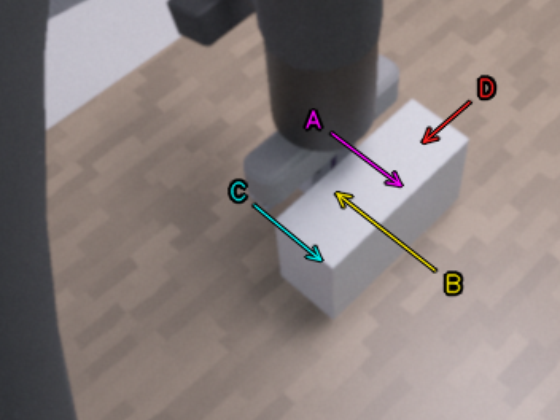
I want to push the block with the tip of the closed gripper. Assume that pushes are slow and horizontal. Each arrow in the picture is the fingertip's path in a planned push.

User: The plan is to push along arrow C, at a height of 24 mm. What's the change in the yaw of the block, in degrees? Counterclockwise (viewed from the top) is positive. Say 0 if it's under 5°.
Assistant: 21
